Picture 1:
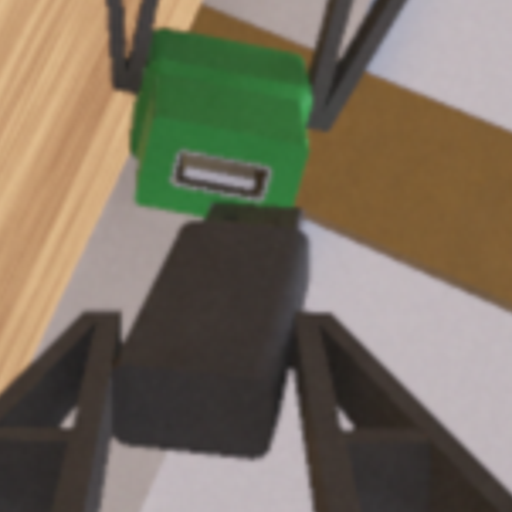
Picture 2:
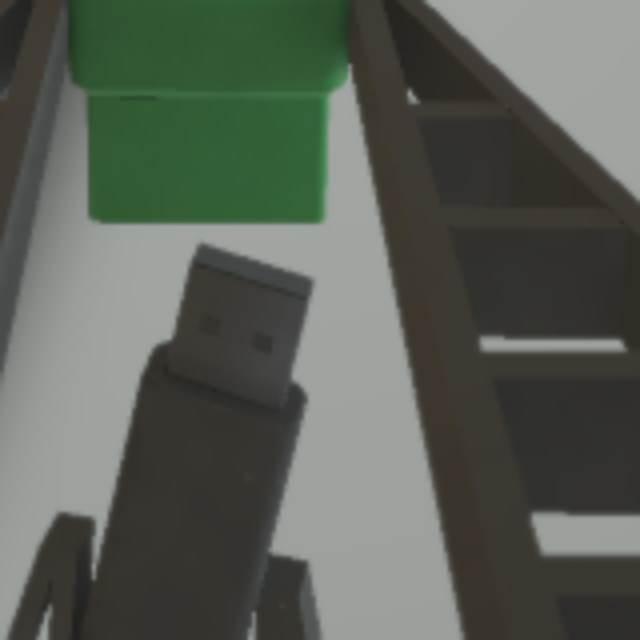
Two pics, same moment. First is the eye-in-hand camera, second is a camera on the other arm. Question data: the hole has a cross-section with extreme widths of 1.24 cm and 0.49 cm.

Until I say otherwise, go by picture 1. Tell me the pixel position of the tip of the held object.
(256, 219)
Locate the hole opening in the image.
(221, 176)
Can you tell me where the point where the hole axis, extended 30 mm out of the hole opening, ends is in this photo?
(226, 310)
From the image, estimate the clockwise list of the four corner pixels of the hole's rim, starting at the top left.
(180, 152), (269, 169), (260, 199), (173, 182)
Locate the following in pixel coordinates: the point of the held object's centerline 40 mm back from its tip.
(205, 367)
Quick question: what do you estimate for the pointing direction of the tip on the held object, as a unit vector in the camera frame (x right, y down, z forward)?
[0.17, -0.23, 0.96]
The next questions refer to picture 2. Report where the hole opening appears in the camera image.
(207, 177)
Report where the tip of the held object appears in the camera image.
(253, 269)
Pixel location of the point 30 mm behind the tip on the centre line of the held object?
(186, 545)
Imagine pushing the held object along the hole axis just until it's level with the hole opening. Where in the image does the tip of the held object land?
(254, 180)
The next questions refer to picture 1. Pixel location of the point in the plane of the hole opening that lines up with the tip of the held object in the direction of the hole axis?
(253, 179)
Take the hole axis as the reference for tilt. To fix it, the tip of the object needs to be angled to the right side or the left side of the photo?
It needs to be angled to the left side.
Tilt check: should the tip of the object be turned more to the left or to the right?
left
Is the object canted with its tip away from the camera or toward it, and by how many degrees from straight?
Tip away from the camera, 12°
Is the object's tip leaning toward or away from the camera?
It's leaning away from the camera.
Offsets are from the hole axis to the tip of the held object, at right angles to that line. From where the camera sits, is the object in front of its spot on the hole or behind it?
behind
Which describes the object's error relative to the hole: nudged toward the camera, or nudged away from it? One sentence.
It's nudged away from the camera.
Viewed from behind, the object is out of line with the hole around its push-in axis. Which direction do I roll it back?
Clockwise
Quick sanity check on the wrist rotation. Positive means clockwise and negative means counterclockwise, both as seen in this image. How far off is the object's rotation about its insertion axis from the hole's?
-13°
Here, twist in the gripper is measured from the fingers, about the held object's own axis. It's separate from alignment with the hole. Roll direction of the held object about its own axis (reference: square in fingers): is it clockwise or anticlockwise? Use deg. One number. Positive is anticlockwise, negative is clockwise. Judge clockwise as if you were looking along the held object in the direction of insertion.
-1
